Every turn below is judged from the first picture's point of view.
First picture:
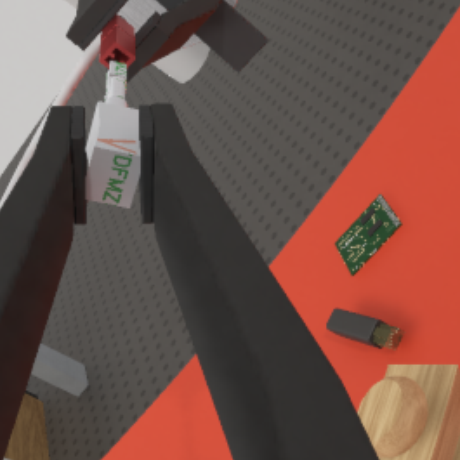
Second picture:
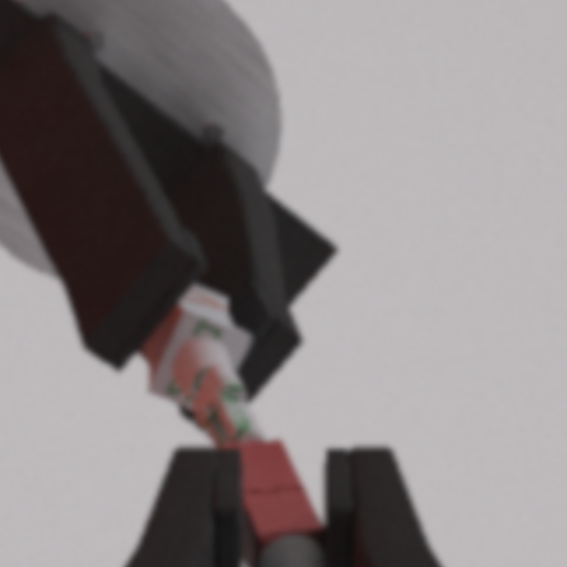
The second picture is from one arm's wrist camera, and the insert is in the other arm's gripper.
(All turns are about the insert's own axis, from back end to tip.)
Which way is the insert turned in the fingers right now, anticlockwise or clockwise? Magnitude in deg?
Clockwise, 14°
